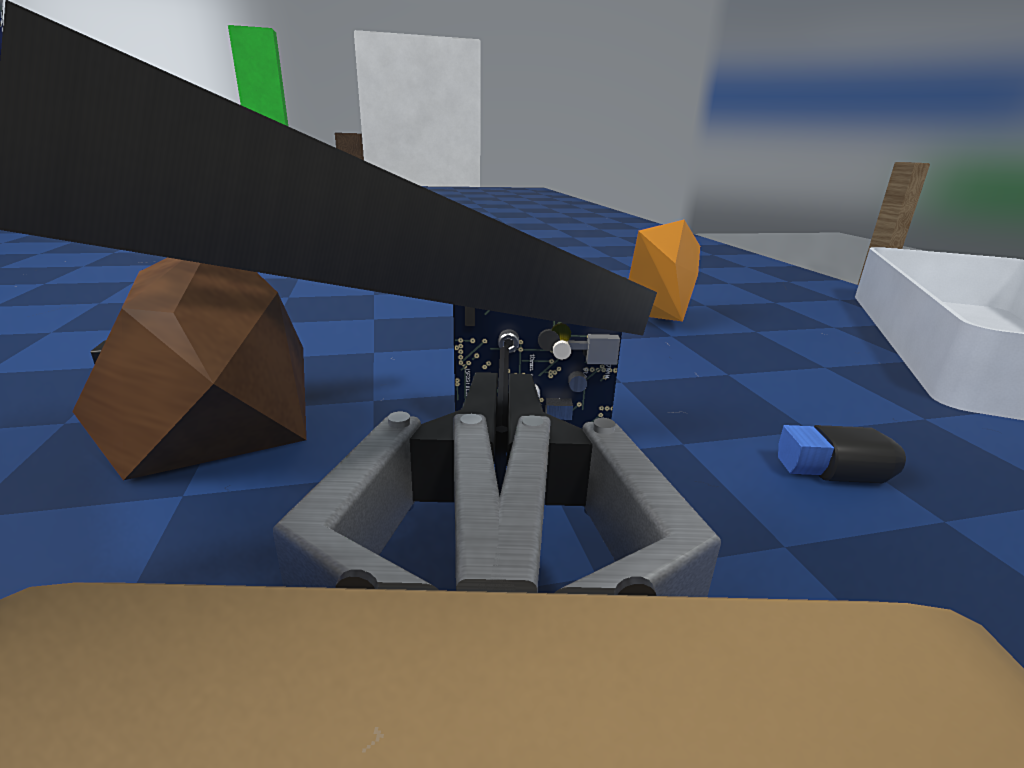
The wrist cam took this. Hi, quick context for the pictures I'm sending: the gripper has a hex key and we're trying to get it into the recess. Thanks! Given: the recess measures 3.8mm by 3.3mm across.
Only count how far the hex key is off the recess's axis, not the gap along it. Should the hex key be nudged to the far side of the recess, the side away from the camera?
Yes
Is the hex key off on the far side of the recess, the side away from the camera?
No
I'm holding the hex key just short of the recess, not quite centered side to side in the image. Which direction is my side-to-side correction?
Rightward.
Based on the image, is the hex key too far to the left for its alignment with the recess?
Yes
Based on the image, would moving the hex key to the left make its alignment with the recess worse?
Yes
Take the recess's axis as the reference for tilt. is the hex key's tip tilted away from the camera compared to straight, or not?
no
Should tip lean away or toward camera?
away
